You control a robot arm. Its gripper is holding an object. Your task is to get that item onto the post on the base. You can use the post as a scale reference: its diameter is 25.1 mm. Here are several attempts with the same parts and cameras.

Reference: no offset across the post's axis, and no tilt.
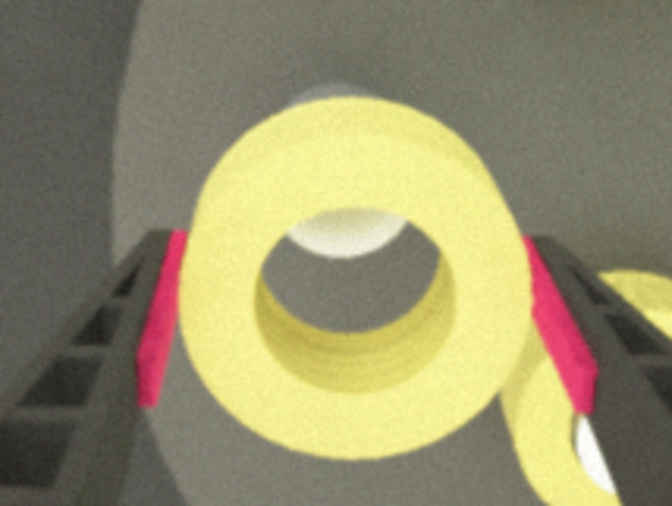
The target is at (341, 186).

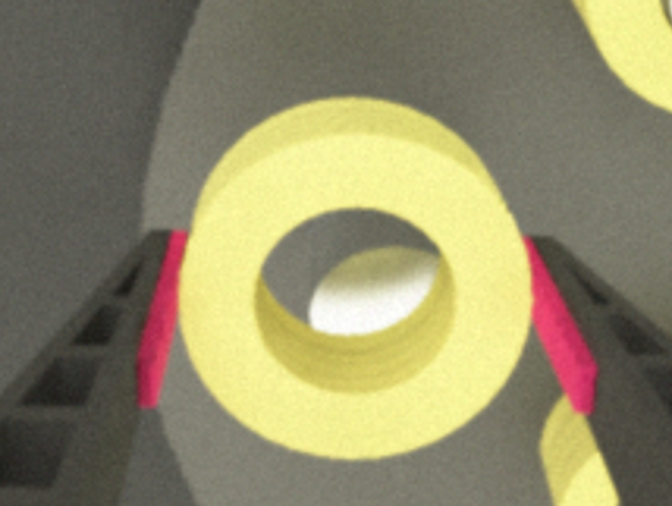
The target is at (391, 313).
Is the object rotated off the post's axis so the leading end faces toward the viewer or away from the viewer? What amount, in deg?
away, 13°

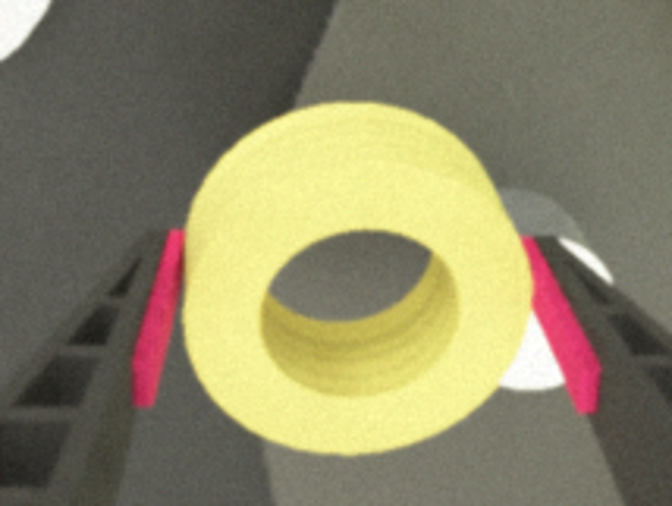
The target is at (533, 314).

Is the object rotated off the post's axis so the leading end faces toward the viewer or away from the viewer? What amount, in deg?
toward, 10°

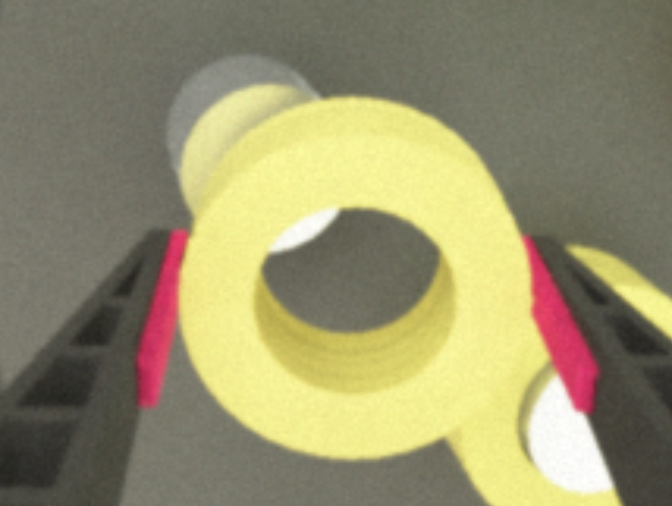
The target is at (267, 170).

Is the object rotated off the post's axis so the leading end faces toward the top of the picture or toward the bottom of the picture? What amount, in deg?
up, 1°
